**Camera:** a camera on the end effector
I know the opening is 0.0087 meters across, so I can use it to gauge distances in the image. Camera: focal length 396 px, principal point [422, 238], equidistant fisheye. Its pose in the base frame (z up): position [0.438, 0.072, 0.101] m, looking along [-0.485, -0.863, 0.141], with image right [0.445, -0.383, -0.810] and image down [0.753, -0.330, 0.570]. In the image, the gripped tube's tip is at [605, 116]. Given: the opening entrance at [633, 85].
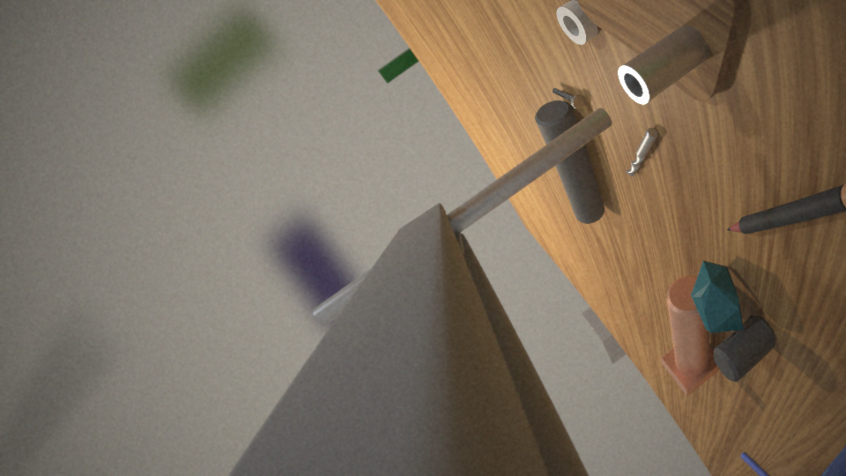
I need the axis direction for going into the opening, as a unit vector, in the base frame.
[0.00, 0.00, -1.00]

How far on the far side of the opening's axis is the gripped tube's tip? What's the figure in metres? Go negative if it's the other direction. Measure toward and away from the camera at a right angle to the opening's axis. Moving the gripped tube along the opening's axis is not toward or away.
0.0022

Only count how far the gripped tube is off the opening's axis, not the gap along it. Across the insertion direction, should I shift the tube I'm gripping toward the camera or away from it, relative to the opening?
I should shift it toward the camera.

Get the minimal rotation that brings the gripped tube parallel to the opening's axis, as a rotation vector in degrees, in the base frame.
[0, 0, 0]

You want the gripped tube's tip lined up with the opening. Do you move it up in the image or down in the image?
Up

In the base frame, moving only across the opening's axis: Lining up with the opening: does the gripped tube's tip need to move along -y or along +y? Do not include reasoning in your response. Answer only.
+y

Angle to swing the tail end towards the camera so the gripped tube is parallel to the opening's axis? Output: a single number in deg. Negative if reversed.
0

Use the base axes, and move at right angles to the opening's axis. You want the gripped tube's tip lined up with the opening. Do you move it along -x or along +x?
-x

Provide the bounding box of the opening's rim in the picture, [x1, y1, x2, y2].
[623, 73, 643, 97]

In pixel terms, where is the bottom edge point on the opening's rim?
[641, 96]

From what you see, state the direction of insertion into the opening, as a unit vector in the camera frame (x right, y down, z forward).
[0.81, -0.57, -0.14]

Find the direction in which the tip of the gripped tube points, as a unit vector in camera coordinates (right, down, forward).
[0.81, -0.57, -0.14]

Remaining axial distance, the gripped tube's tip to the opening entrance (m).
0.0140 m

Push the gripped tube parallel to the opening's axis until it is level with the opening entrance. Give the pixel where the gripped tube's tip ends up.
[636, 94]

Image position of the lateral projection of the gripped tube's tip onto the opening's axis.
[601, 107]

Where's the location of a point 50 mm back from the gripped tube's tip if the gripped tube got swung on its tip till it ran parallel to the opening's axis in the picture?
[474, 209]
